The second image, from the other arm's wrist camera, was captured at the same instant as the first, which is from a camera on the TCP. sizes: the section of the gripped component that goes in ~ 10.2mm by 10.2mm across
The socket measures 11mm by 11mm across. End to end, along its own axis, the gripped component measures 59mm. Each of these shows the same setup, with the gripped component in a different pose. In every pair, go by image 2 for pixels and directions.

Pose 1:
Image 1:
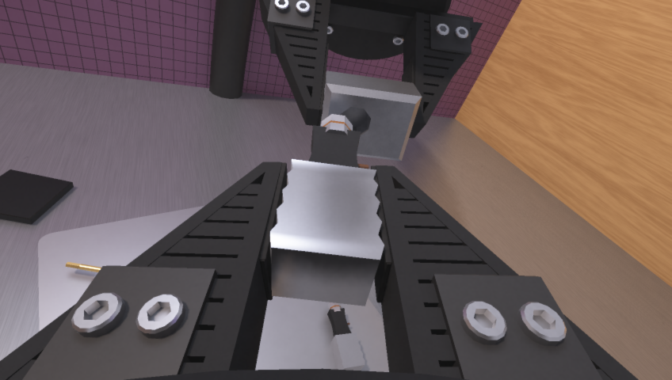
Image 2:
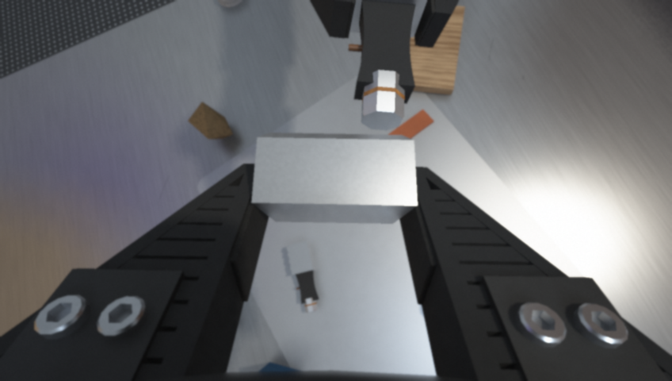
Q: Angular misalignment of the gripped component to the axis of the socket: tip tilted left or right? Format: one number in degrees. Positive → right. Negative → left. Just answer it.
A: -3

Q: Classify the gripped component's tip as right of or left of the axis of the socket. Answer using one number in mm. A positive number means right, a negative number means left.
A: +7

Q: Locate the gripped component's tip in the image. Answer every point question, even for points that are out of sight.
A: [381, 121]

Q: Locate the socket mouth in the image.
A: [355, 150]

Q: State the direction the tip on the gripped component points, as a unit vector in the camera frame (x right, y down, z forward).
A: [-0.07, 0.96, -0.26]

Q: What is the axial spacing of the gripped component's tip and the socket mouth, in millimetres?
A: 8

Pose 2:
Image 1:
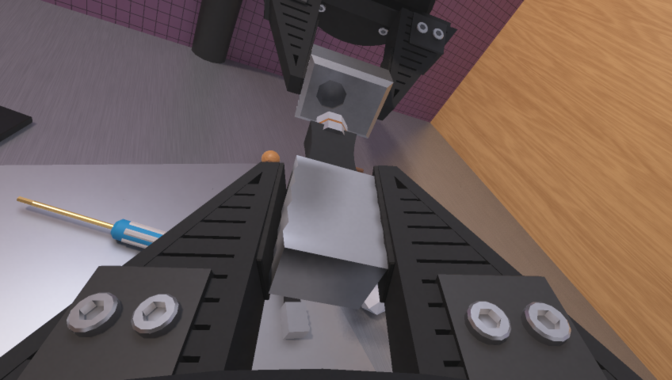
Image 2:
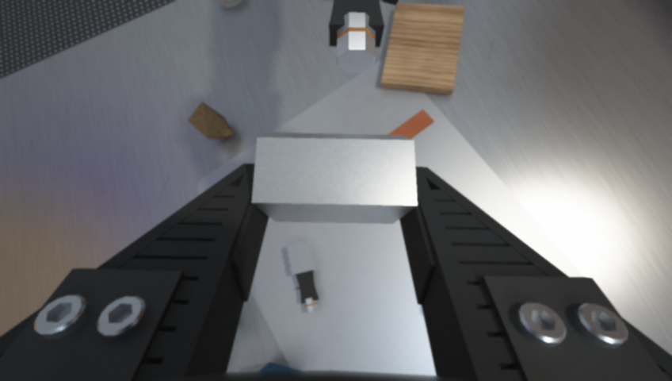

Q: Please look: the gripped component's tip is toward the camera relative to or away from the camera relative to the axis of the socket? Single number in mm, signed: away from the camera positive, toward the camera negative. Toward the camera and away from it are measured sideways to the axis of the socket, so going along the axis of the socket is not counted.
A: 0

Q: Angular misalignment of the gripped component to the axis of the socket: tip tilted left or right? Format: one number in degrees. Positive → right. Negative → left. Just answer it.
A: 0

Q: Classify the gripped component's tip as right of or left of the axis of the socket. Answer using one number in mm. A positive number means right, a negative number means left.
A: 0

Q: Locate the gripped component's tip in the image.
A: [355, 61]

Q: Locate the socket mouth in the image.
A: [355, 150]

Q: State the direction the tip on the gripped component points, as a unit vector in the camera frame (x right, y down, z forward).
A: [-0.02, 0.97, -0.24]

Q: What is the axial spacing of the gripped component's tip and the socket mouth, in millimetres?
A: 25

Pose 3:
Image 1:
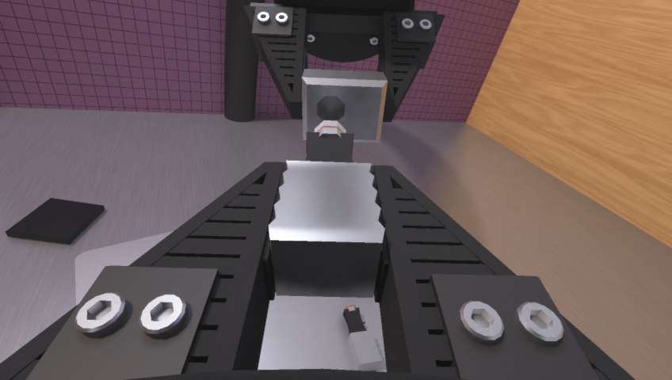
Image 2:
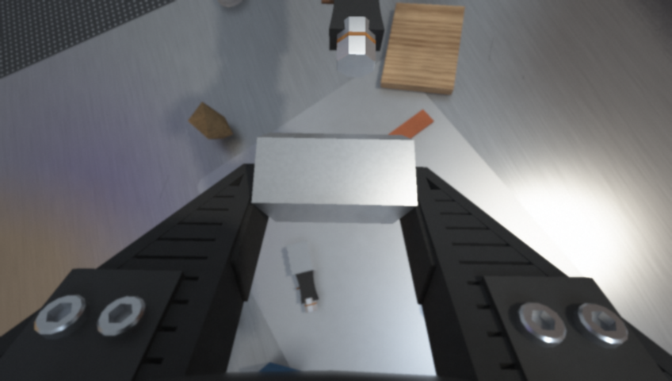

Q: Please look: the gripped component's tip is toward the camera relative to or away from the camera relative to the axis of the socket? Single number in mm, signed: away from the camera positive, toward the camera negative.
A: 0

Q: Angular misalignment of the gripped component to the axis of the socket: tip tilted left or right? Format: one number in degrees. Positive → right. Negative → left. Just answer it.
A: 0

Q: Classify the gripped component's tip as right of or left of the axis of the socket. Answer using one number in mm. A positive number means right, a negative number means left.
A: 0

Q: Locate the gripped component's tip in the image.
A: [355, 66]

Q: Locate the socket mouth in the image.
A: [355, 150]

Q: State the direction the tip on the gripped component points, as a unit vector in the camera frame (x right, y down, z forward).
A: [-0.02, 0.97, -0.24]

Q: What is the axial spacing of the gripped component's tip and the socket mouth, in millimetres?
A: 24
